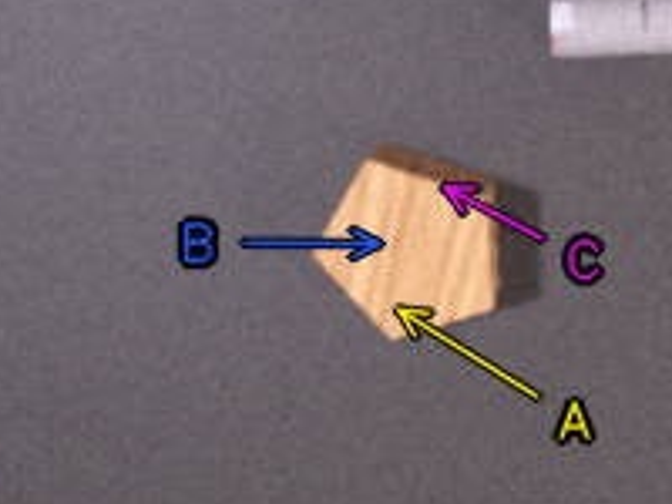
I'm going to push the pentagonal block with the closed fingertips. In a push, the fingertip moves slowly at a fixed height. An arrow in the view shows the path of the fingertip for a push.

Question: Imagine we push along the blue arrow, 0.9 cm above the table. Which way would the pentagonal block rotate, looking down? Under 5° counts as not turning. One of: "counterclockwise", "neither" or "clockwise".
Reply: neither
